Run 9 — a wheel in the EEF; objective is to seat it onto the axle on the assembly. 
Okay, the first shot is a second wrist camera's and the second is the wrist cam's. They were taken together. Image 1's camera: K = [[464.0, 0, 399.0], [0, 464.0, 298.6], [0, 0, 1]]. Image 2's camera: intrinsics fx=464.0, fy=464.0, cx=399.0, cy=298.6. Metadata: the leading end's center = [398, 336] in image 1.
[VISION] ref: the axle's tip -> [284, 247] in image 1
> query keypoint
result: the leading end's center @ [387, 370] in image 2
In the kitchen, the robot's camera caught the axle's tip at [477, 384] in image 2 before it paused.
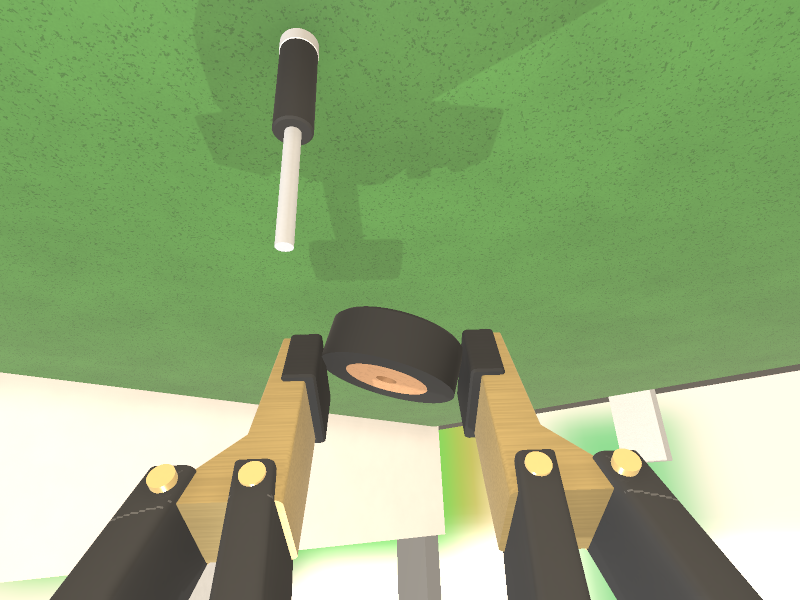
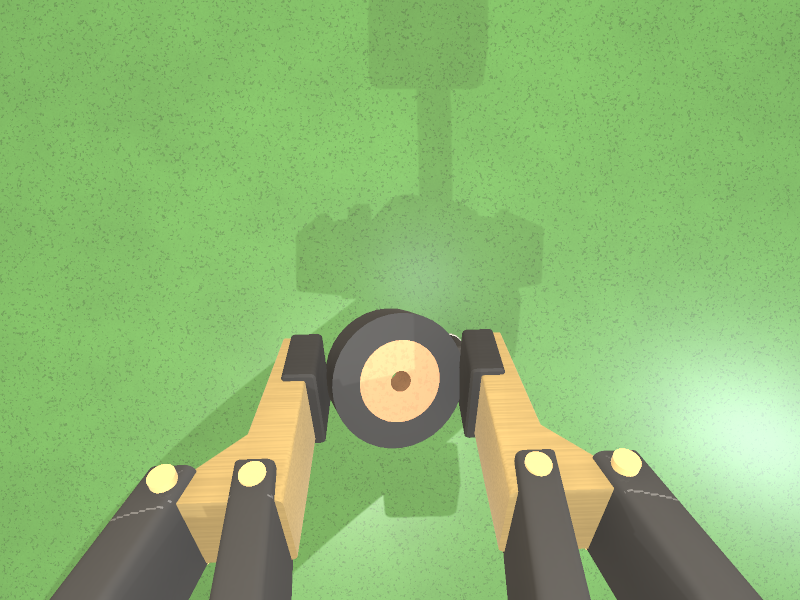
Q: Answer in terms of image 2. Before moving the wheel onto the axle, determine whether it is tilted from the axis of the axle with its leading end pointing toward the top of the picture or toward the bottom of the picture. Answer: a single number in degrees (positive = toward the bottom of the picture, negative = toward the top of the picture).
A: -1
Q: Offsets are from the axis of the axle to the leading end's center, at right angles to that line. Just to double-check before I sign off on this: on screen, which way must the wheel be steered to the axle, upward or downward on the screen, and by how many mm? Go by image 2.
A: Downward, 9.3 mm
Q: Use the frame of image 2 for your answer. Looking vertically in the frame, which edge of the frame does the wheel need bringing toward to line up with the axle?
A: The bottom edge
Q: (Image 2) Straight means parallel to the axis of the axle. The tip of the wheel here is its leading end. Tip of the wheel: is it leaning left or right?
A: Left.
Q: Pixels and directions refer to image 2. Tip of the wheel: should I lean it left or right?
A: Right.
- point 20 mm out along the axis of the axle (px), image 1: [278, 321]
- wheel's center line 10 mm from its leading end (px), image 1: [388, 373]
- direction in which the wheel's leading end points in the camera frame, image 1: [0.25, -0.87, 0.41]
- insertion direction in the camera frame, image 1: [-0.03, -0.92, 0.40]
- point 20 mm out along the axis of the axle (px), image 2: [491, 403]
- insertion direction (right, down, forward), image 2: [-0.02, -0.07, 1.00]
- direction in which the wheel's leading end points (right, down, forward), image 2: [-0.30, -0.08, 0.95]
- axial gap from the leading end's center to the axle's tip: 20.9 mm
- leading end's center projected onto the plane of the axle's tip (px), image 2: [387, 355]
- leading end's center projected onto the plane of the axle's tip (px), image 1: [396, 263]
